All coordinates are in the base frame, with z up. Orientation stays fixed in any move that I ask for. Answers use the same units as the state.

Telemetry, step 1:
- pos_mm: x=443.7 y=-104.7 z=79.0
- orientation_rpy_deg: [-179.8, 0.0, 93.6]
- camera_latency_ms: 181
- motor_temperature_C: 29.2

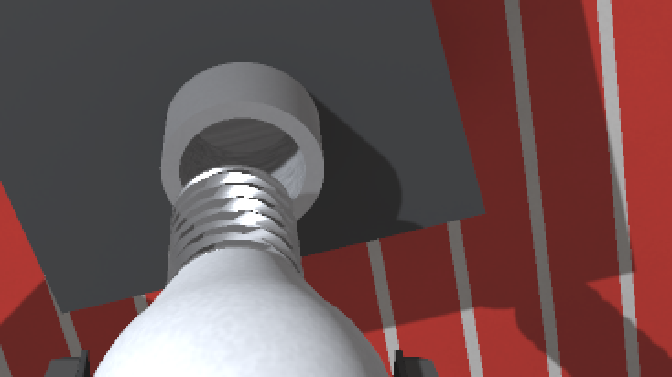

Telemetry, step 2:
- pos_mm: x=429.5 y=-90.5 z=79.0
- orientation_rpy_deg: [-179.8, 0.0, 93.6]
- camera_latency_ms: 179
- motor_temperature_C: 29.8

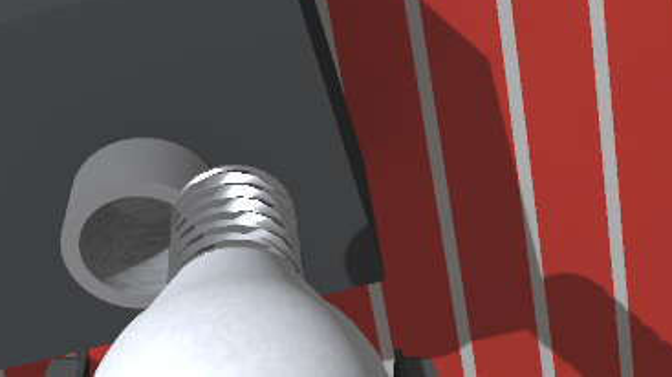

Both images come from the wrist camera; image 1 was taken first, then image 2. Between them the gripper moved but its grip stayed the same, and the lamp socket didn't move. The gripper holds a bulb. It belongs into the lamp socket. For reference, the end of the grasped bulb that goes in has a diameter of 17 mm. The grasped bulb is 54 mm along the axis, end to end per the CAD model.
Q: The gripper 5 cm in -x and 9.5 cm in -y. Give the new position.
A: x=379.5 y=-185.5 z=79.0

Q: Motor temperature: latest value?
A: 29.8 C

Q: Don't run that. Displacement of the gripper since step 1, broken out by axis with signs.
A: x=-14.2 y=14.2 z=0.0

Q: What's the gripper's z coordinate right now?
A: 79.0 mm
